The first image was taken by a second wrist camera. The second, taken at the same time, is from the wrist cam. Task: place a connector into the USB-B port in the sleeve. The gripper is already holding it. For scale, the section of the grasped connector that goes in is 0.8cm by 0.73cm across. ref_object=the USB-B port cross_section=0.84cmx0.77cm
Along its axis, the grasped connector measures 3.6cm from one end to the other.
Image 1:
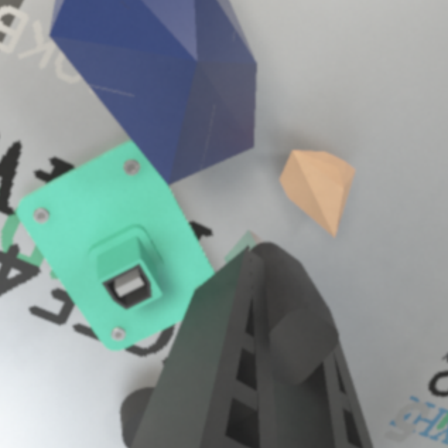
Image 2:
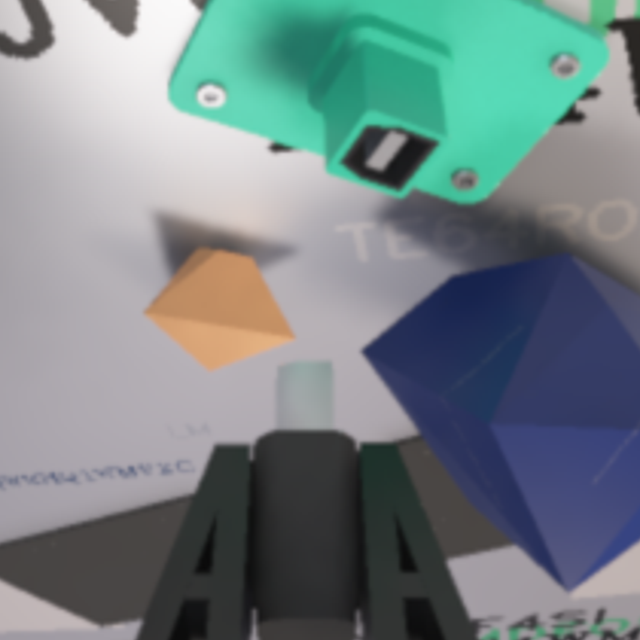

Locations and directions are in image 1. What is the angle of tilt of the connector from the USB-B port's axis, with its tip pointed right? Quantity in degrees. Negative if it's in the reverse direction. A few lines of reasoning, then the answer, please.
Tip at [249, 252]
30 mm back along its center line: [286, 328]
If it were straight, that would be at [286, 328]
The difference has a component of 0.0 px left
At about 5.79 px/mm, that's 0.0 / 5.79 = 0.0 mm
Its rear end leans asin(0.0 / 30) = 0° that way
So: 0

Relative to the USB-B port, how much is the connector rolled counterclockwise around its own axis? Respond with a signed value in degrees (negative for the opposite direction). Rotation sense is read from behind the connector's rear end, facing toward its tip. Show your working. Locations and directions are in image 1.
Across its tip, its midline runs from [236, 266] to [261, 238]
Matched to the USB-B port, that would run from [231, 260] to [266, 243]
So it's rolled about 25° counterclockwise
So: 25

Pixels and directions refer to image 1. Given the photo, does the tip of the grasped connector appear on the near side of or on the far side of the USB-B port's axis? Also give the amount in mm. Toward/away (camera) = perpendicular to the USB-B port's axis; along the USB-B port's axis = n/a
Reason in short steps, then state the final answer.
Image 1: tip at [249, 252], USB-B port at [129, 288]
Image 2: tip at [304, 376], USB-B port at [386, 155]
Let g be the gap along the axis, d the offset away from image 1's camera, and s the offset to the right in image 1
s ≈ 27.4 mm
In image 1 it looks -4.4 mm out along the axis: 0.48 g + 0.86 d - 0.16 s = -4.4
In image 2 it looks 28.1 mm out along the axis: 0.71 g - 0.48 d + 0.5 s = 28.1
Solving: g = 14.7 mm, d = -8.2 mm
So: 8.2 mm to the near side

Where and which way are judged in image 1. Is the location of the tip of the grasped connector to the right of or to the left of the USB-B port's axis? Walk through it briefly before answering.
Tip at [249, 252], USB-B port at [129, 288]
Gap along the axis ≈ 14.4 mm
Pushed straight in, it lands at [235, 224]
Its miss has a component of 119.3 px right
Scale that way ≈ 4.35 px/mm
Offset = 119.3 / 4.35 = 27.4 mm
So: Right
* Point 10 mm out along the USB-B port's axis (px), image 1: [132, 310]
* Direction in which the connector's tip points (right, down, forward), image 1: [-0.21, -0.47, 0.86]
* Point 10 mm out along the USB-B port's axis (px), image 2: [391, 217]
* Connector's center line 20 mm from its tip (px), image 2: [305, 512]
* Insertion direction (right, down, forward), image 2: [0.00, -0.88, 0.47]
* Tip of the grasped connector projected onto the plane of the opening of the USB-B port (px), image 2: [303, 289]
